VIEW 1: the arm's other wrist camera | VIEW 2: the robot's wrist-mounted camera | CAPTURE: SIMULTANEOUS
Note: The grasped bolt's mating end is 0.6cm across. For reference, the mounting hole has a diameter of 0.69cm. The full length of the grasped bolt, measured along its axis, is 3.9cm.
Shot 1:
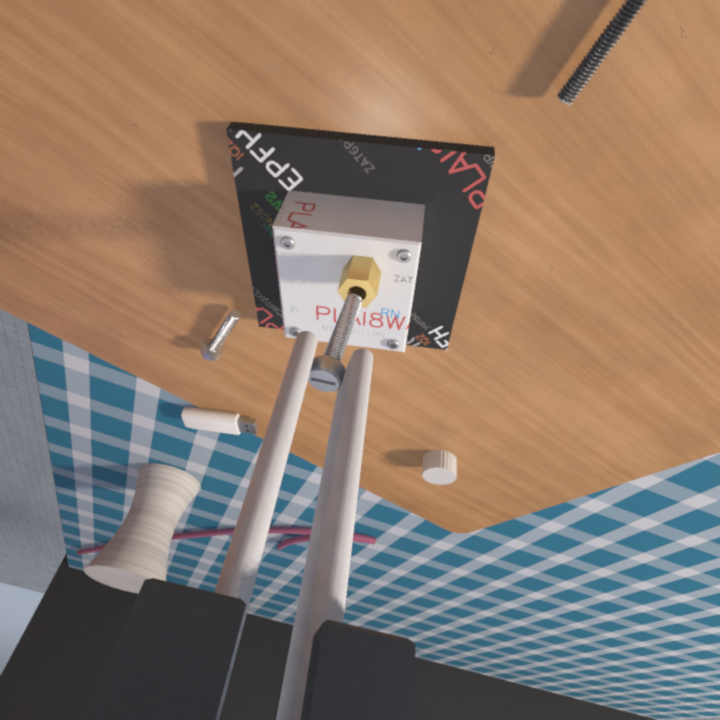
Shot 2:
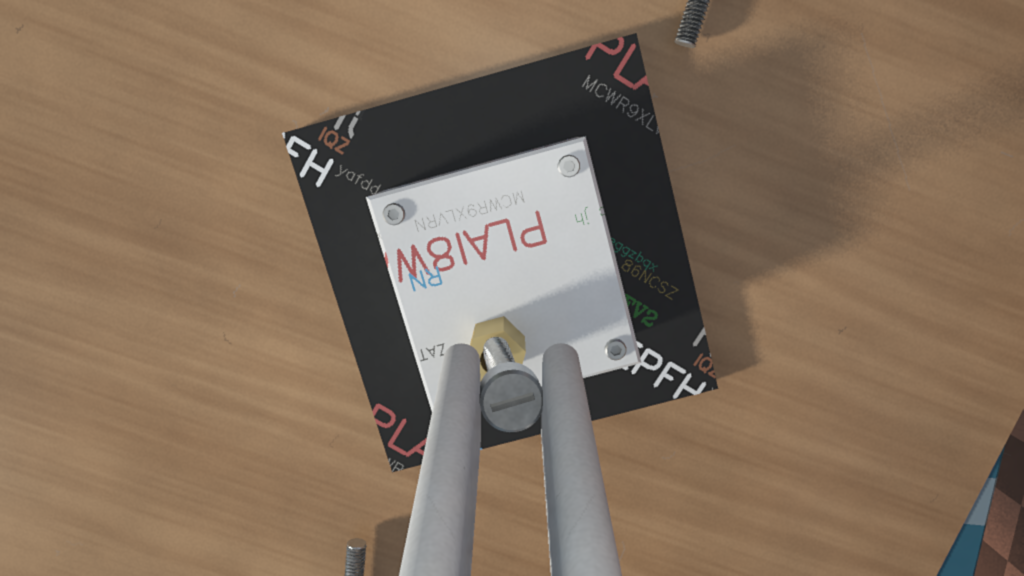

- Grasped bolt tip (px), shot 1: [354, 299]
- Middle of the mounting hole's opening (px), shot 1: [357, 293]
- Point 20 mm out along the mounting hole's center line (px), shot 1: [348, 332]
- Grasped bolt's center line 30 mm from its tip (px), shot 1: [331, 360]
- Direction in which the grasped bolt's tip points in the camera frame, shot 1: [0.24, -0.72, 0.65]
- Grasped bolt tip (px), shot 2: [495, 348]
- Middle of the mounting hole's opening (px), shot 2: [495, 360]
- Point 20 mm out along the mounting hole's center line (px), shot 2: [493, 388]
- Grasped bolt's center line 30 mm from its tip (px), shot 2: [507, 387]
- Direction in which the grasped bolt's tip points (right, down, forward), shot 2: [-0.10, -0.16, 0.98]
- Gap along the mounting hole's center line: 0 mm
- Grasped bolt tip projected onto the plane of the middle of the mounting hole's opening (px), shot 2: [495, 348]
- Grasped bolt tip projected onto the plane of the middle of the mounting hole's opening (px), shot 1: [354, 298]
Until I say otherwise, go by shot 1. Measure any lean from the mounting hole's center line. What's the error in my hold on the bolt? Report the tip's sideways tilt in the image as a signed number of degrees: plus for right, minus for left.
6°
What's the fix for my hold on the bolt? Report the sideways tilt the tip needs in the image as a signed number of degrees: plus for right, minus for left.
-6°
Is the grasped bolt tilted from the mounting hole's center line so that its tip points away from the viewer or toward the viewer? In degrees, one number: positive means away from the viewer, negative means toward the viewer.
-1
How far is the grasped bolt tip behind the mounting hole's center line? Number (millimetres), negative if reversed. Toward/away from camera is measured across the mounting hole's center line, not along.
3
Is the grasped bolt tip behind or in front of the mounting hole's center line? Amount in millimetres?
Behind, 3 mm
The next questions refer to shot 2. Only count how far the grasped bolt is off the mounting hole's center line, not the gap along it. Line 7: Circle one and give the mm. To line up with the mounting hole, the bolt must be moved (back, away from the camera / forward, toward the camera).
Back, away from the camera, 3 mm
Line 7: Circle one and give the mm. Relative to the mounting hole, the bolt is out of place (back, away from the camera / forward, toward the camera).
Forward, toward the camera, 3 mm
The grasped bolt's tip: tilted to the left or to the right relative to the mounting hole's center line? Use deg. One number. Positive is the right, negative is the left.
-5
